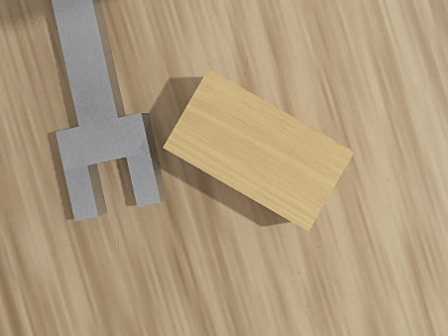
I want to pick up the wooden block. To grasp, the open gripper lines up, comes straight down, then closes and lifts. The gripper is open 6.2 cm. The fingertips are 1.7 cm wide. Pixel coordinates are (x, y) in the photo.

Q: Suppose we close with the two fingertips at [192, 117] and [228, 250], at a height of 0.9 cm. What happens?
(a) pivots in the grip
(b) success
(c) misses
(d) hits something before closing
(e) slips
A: d
